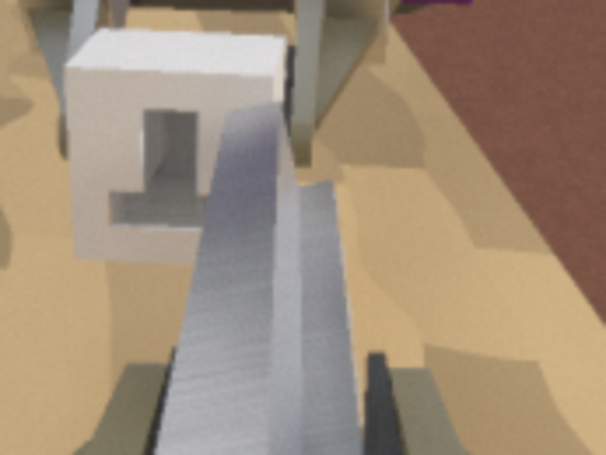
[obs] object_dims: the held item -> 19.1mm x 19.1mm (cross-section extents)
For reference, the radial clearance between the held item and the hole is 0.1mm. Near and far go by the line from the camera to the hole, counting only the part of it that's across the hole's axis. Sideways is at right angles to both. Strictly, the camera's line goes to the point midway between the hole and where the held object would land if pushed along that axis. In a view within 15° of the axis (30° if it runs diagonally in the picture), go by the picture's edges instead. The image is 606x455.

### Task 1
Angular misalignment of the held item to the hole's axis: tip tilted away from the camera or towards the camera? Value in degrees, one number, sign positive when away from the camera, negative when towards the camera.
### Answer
+4
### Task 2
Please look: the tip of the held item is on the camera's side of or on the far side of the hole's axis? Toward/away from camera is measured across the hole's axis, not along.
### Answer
camera's side
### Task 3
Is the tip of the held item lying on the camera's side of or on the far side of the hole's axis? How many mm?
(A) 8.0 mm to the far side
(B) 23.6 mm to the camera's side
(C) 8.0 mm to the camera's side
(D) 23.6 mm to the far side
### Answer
C
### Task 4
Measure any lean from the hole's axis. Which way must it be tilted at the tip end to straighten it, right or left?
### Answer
right
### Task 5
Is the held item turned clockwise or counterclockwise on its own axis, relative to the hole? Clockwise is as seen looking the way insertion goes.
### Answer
counterclockwise
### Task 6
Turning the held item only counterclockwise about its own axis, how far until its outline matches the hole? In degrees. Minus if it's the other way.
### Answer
-13
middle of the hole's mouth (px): (170, 170)
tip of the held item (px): (266, 163)
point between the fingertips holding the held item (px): (278, 396)
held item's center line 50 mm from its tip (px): (258, 284)
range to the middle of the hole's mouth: 19.6 cm
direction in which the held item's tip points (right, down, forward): [-0.02, -0.36, 0.93]
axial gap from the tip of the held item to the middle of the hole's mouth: 3.4 mm
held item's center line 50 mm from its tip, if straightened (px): (229, 303)
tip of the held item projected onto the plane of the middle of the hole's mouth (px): (268, 156)
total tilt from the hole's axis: 5°
